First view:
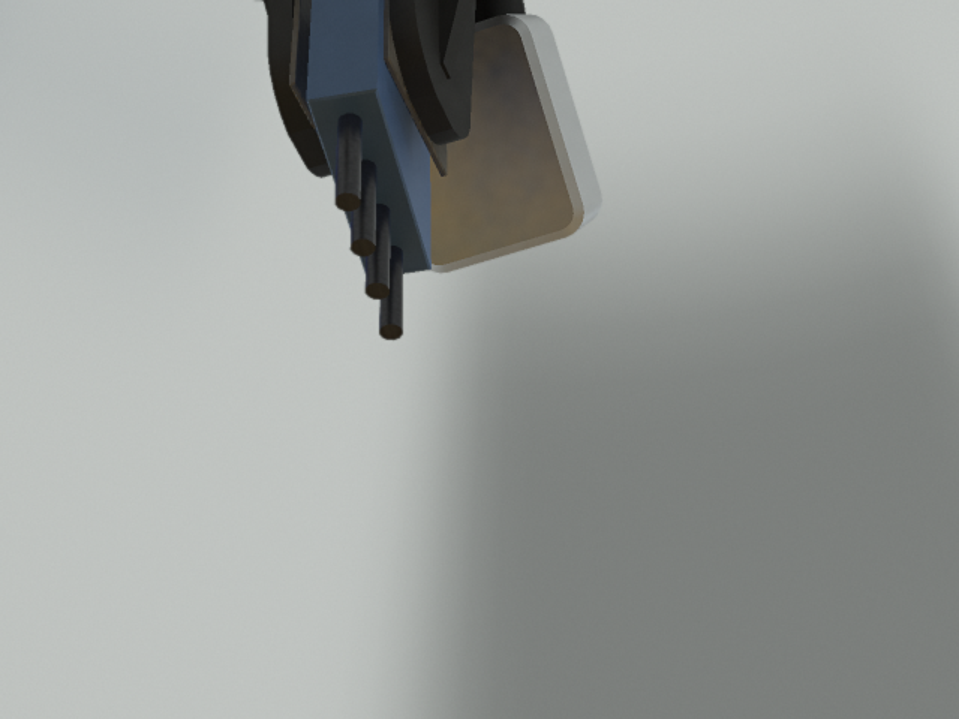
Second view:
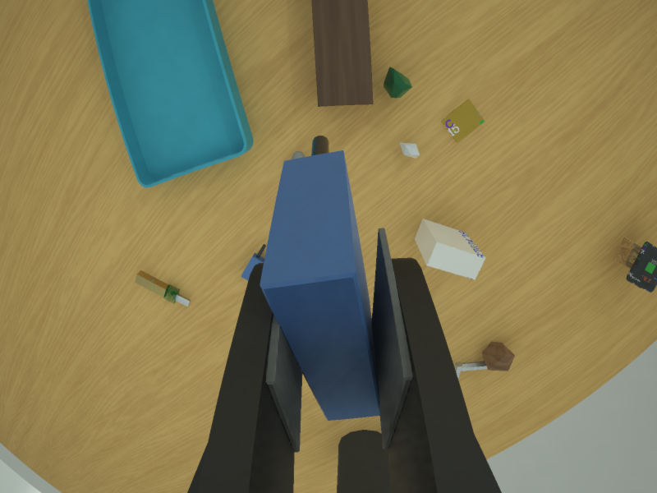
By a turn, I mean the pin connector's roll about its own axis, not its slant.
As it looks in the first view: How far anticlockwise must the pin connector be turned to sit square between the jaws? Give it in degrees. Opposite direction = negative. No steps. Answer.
9
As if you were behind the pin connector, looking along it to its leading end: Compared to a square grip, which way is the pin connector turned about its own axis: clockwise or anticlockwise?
anticlockwise
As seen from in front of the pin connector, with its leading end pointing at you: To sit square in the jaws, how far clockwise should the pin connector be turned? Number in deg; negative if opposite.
-9
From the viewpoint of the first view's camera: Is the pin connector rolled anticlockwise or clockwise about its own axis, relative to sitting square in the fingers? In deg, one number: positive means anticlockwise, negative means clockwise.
-9
